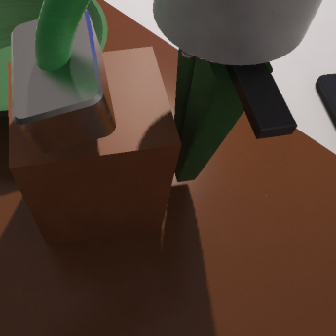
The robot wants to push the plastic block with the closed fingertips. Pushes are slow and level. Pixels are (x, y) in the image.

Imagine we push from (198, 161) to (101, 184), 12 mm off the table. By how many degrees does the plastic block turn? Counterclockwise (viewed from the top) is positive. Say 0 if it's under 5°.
0
